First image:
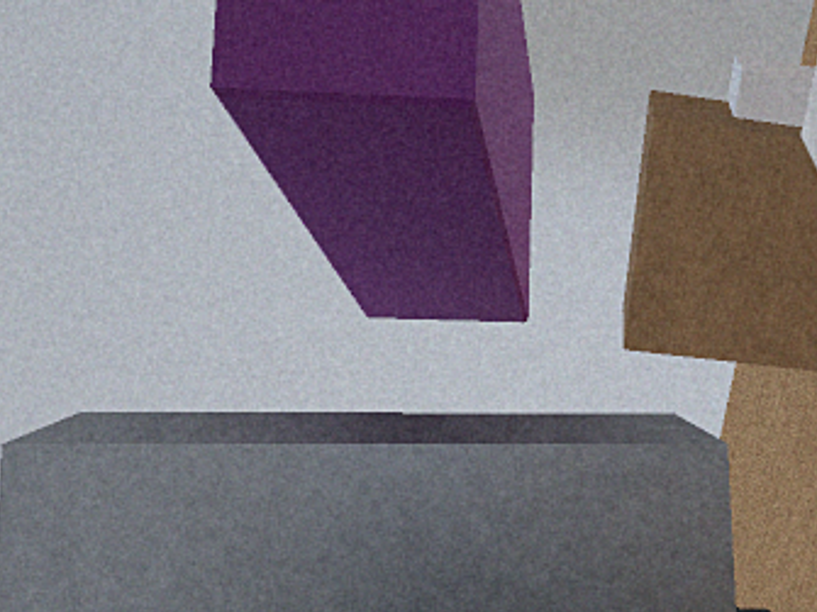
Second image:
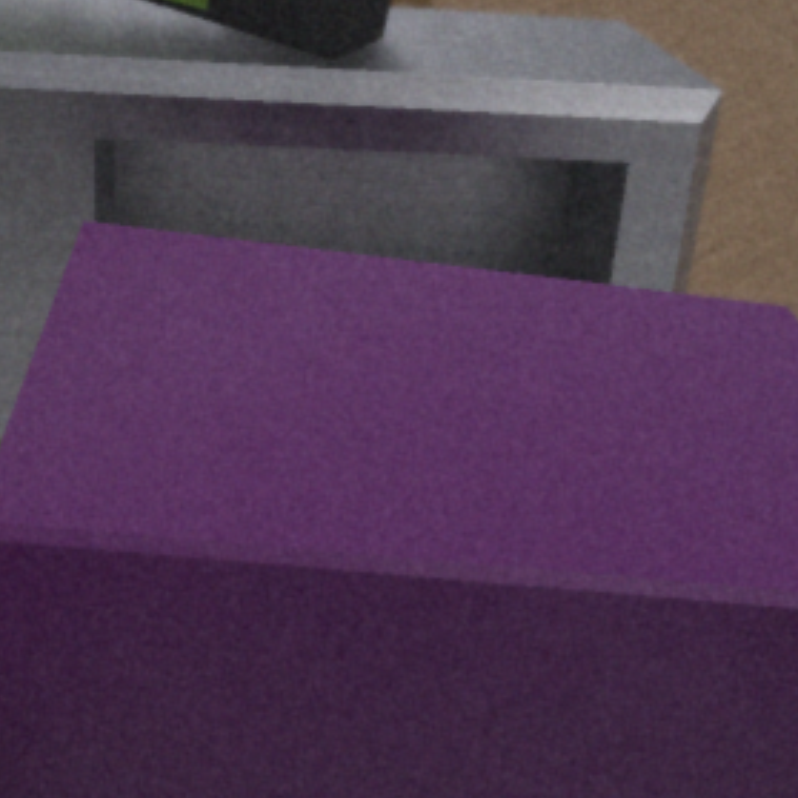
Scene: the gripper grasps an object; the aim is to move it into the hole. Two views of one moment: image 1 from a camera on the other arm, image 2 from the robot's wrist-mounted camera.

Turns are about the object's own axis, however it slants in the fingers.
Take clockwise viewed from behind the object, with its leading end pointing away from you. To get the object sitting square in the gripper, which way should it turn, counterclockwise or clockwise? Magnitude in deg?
11 degrees counterclockwise

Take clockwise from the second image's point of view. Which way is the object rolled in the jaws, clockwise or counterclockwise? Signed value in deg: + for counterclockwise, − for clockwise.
-11
